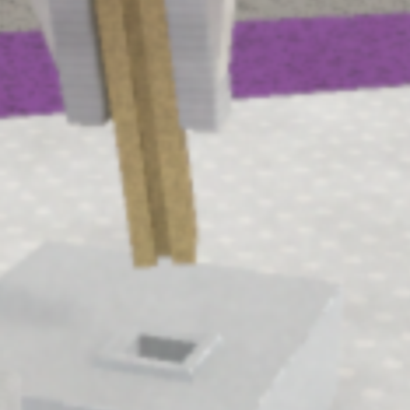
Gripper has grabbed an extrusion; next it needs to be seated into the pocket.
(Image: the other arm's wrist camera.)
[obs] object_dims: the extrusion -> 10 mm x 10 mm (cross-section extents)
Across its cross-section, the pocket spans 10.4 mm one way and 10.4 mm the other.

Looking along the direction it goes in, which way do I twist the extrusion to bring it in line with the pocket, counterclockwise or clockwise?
Twist it 16° clockwise.

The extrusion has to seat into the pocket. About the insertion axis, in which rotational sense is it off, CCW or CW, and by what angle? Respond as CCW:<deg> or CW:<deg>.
CCW:16

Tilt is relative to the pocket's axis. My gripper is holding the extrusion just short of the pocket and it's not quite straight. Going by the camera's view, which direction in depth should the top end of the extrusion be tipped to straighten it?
Away from the camera

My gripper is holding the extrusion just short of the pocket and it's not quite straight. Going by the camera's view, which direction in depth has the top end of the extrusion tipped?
Toward the camera

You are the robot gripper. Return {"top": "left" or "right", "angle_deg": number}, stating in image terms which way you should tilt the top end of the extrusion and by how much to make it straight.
{"top": "right", "angle_deg": 8}

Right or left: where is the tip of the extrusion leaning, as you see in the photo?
right

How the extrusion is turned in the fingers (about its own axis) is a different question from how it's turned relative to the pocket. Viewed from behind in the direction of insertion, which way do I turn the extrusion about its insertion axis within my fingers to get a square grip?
Clockwise

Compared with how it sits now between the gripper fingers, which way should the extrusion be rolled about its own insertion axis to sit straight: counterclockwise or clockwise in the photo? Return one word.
clockwise
